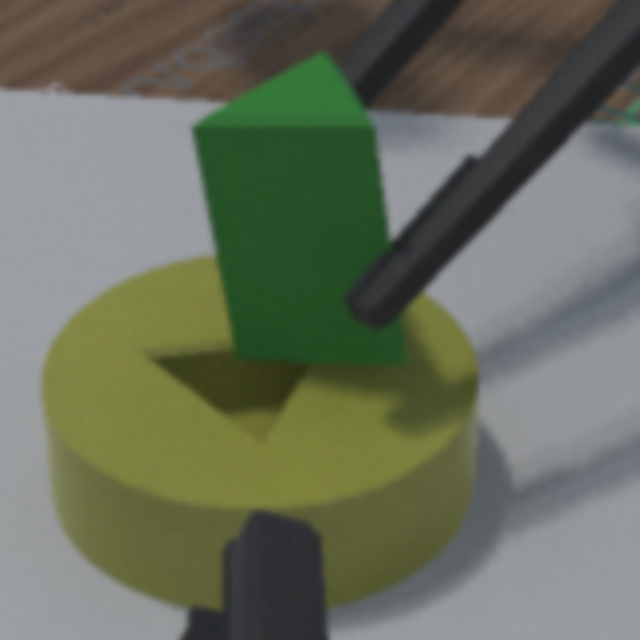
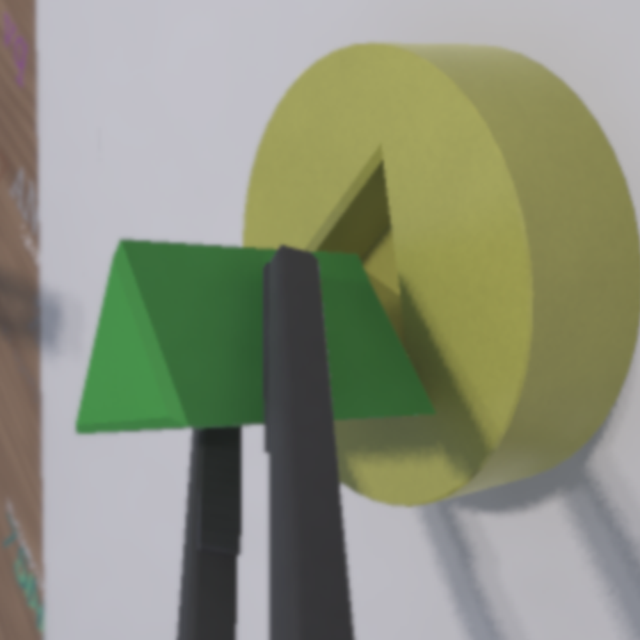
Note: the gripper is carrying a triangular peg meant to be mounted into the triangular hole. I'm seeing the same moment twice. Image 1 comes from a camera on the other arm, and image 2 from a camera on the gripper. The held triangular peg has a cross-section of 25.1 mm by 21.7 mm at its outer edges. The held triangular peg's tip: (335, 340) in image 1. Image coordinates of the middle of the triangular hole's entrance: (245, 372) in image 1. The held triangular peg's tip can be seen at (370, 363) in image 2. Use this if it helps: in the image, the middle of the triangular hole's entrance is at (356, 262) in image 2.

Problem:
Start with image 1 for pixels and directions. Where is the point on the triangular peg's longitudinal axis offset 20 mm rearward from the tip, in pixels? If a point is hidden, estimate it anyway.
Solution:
(315, 214)
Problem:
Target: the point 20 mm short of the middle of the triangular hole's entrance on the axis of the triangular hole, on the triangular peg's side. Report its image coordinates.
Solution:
(242, 250)
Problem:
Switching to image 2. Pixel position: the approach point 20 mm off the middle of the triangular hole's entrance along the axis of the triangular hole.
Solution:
(228, 276)
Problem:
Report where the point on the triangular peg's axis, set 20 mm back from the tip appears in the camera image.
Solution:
(246, 364)
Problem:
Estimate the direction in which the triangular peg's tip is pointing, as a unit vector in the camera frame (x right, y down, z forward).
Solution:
[0.80, 0.03, 0.60]
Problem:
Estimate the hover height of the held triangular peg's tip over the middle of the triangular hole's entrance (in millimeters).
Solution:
1.9
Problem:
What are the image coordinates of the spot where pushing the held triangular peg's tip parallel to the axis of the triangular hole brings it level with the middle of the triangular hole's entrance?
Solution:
(381, 361)
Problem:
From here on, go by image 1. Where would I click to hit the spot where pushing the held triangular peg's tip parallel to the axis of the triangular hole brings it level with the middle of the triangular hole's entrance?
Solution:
(335, 350)
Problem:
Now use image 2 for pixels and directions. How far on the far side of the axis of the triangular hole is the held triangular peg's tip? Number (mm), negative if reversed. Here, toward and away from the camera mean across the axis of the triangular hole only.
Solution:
-2.4
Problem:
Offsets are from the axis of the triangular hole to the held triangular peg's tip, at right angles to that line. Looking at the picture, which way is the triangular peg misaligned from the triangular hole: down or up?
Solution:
Down
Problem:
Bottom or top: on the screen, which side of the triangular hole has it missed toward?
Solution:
bottom
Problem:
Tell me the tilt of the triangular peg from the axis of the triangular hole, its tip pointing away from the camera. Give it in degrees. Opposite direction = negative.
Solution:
5
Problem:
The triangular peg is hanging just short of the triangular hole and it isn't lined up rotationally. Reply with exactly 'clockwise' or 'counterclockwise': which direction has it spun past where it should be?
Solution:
counterclockwise
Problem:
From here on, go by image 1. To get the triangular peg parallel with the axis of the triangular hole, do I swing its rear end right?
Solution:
Yes
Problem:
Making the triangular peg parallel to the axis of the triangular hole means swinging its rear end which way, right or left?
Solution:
Right
